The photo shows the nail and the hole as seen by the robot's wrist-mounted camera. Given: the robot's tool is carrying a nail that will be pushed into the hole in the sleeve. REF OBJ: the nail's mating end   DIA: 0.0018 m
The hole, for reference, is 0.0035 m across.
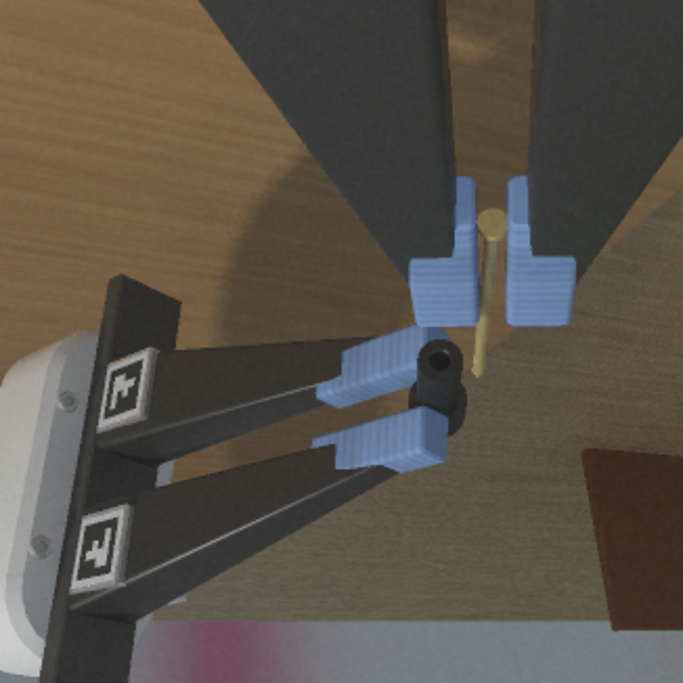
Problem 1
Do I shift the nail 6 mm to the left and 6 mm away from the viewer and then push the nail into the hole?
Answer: Yes. It's already straight, so go ahead.
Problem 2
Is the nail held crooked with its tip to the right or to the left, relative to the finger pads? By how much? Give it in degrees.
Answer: 3° left
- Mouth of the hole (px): (440, 359)
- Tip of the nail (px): (477, 377)
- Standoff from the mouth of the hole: 8 mm
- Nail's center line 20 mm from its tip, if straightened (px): (486, 321)
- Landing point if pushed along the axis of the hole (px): (474, 397)
